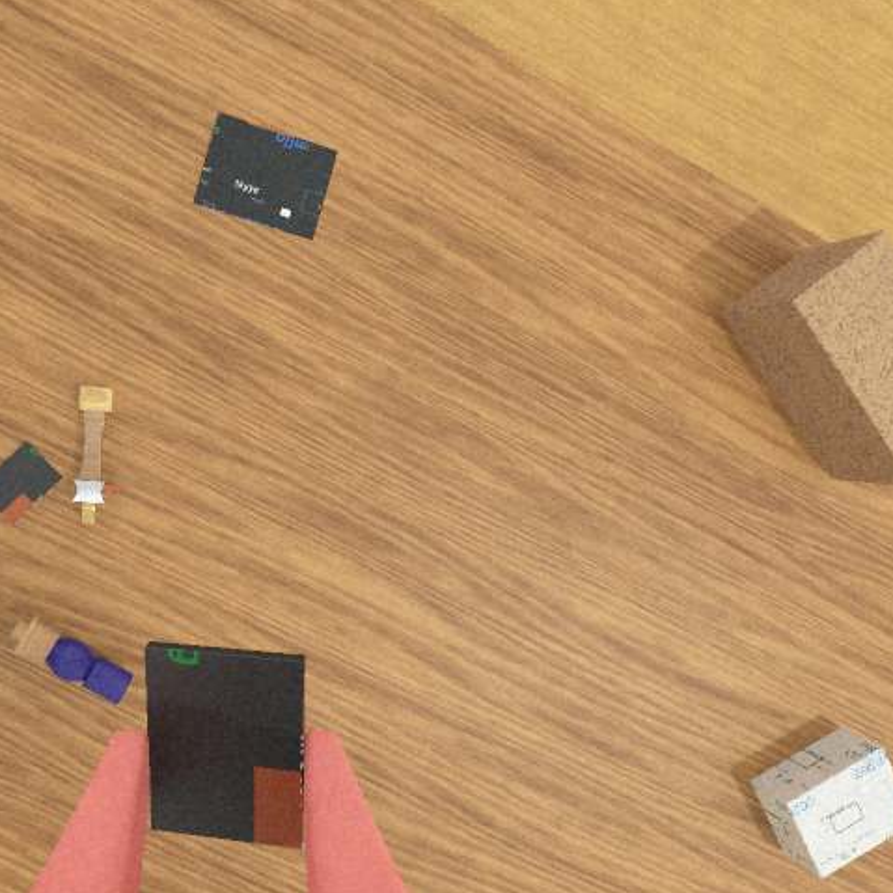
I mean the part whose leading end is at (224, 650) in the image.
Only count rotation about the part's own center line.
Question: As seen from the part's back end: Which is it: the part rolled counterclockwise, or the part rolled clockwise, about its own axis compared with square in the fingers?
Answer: counterclockwise
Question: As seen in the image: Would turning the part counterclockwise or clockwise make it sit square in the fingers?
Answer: counterclockwise
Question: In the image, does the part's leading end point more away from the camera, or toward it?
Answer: toward
